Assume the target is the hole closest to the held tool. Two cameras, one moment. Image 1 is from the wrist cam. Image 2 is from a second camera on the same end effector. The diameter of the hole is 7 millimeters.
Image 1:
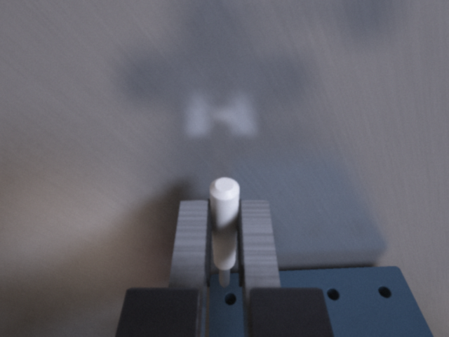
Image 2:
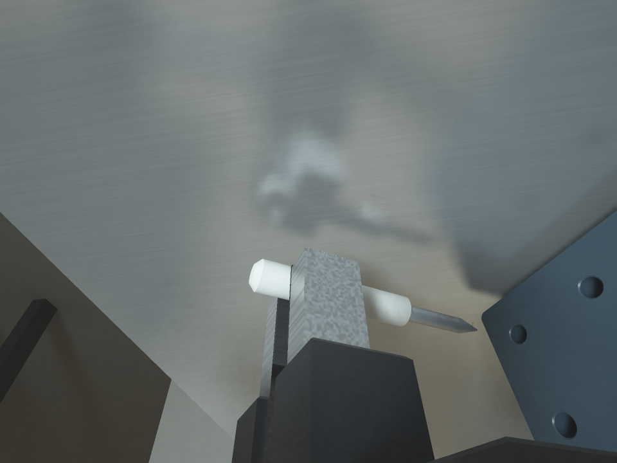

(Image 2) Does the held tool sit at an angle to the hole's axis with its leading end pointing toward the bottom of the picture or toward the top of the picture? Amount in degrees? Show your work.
Leading end at [476, 330]
50 mm back along its center line: [360, 300]
If it were straight, that would be at [358, 305]
The difference has a component of 4.5 px toward the top of the picture
At about 3.01 px/mm, that's 4.5 / 3.01 = 1.5 mm
Its tail end leans asin(1.5 / 50) = 2° that way, so its leading end points toward the bottom of the picture
Final answer: 2° down
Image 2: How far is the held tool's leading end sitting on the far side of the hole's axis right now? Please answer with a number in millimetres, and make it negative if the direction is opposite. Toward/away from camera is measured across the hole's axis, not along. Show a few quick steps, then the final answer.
Image 2: leading end at [476, 330], hole at [517, 334]
Image 1: leading end at [224, 287], hole at [230, 298]
Let g be the gap along the axis, d the offset away from image 2's camera, and s the offset downward in image 2
s ≈ 1.7 mm
In image 2 it looks 13.2 mm out along the axis: 0.66 g + 0.75 d - 0.01 s = 13.2
In image 1 it looks -2.8 mm across the axis (right is positive): -0.78 d - 0.63 s = -2.8
Solving: g = 17.5 mm, d = 2.2 mm
Final answer: 2.2
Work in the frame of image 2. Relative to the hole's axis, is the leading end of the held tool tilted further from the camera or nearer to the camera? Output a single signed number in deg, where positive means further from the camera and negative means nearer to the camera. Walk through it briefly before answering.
Leading end at [476, 330]
50 mm back along its center line: [360, 300]
If it were straight, that would be at [358, 305]
The difference has a component of 1.5 px nearer to the camera
At about 1.31 px/mm, that's 1.5 / 1.31 = 1.1 mm
Its tail end leans asin(1.1 / 50) = 1° that way, so its leading end points further from the camera
Final answer: 1
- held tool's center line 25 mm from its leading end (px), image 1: [224, 267]
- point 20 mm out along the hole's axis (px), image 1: [229, 285]
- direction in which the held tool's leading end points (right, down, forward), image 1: [0.00, 0.71, 0.70]
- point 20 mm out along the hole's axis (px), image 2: [476, 325]
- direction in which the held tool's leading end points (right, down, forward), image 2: [0.92, 0.28, 0.28]
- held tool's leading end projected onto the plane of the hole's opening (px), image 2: [512, 337]
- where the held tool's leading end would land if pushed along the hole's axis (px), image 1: [225, 298]
